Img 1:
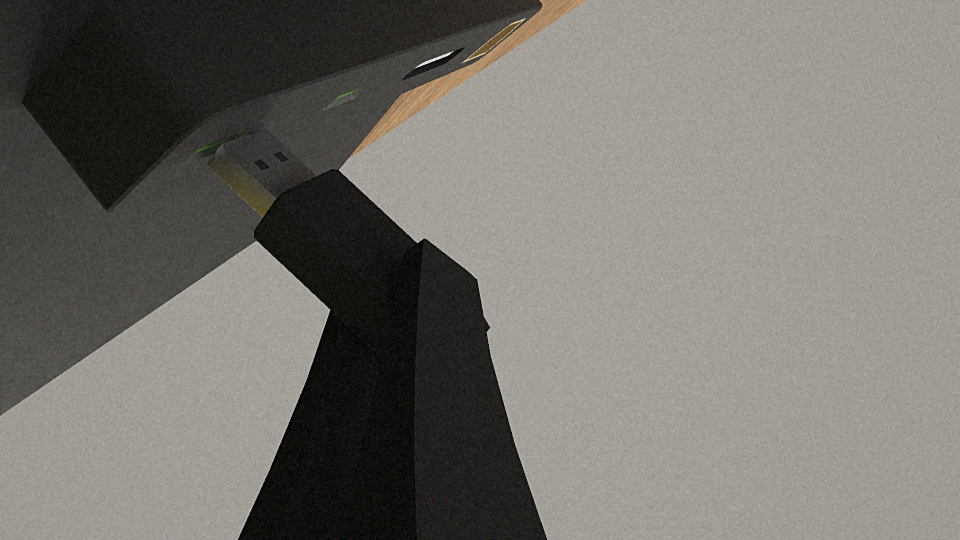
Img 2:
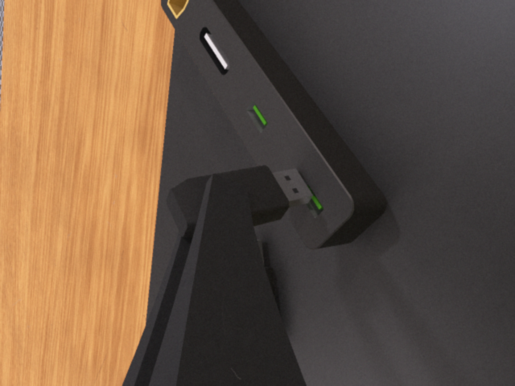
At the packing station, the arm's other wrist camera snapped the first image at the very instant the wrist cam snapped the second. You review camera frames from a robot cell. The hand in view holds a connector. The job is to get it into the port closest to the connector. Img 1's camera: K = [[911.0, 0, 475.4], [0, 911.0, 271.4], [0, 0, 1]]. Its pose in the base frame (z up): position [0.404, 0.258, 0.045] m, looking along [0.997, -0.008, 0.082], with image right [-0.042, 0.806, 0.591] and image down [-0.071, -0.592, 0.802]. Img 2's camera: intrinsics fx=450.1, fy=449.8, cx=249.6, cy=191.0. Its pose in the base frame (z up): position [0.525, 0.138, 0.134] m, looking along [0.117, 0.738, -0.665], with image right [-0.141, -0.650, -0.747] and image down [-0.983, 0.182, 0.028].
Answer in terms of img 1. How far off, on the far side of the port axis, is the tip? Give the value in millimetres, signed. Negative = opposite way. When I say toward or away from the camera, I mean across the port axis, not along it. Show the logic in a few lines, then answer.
Img 1: tip at [236, 145], port at [215, 147]
Img 2: tip at [302, 185], port at [309, 198]
Let g be the gap along the axis, d the offset away from img 1's camera, and s the offset to the right in img 1
s ≈ 2.6 mm
In img 1 it looks 1.5 mm out along the axis: 0.98 g + 0.19 d = 1.5
In img 2 it looks -4.6 mm across the axis (down is positive): -1.0 d - 0.02 s = -4.6
Solving: g = 0.6 mm, d = 4.5 mm
Final answer: 4.5
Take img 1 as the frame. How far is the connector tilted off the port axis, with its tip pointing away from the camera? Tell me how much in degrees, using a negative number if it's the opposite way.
8
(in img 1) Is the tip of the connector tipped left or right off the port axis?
Left
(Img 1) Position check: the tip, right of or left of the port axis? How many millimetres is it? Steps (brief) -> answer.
Tip at [236, 145], port at [215, 147]
Gap along the axis ≈ 0.7 mm
Pushed straight in, it lands at [233, 142]
Its miss has a component of 18.1 px right
Scale that way ≈ 6.87 px/mm
Offset = 18.1 / 6.87 = 2.6 mm
Final answer: Right, 2.6 mm
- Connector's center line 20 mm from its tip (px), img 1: [333, 236]
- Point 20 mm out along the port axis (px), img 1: [299, 259]
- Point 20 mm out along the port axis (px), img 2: [266, 201]
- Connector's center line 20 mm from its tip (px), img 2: [253, 196]
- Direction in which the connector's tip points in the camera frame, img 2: [0.83, -0.18, 0.52]
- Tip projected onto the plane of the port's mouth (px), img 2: [303, 185]
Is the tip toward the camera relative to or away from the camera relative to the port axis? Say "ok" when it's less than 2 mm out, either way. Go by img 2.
Away
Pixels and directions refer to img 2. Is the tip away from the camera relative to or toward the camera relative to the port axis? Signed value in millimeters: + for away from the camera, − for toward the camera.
2.7
